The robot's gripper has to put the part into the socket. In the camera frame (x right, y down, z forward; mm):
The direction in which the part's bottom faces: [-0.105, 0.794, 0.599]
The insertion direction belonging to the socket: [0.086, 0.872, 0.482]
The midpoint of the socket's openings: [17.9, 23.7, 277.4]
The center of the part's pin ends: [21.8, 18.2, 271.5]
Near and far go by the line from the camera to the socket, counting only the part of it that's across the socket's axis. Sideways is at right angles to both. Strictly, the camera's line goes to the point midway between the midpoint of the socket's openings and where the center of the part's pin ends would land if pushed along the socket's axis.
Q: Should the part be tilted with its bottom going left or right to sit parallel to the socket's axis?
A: right

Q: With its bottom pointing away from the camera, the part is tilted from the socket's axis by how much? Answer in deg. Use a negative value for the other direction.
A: 8

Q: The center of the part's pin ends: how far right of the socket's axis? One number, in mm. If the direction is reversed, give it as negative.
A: 4.6

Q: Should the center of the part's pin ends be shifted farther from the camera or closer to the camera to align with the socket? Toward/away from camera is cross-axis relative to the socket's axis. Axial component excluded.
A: farther
